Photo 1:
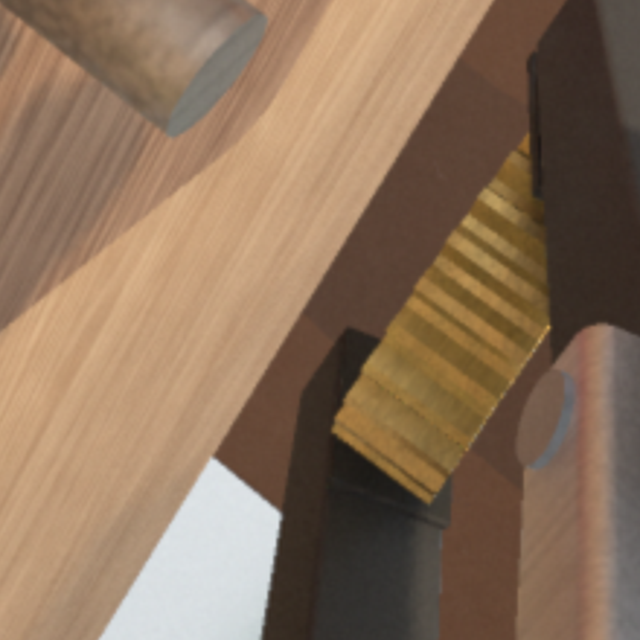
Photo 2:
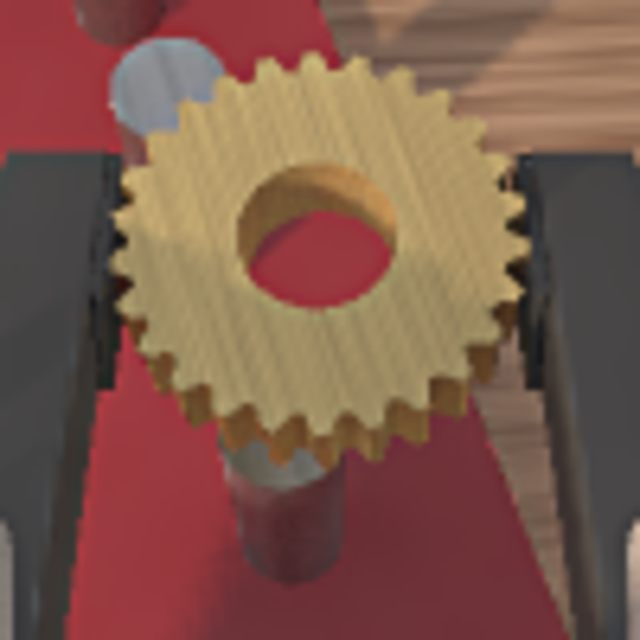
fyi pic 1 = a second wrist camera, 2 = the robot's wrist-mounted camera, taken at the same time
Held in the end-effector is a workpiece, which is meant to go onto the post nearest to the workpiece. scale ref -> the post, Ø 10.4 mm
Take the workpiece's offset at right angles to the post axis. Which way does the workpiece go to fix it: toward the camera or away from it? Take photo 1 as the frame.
Toward the camera, 5.7 mm.

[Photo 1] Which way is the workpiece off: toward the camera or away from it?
Away from the camera, 5.7 mm.

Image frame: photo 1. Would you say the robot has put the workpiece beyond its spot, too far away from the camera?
Yes

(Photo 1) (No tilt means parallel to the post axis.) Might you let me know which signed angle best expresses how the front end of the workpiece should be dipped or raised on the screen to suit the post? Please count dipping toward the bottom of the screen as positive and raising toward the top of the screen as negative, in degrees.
-2°

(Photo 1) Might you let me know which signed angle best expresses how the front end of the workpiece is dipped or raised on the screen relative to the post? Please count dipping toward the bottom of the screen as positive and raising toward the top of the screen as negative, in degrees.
+2°
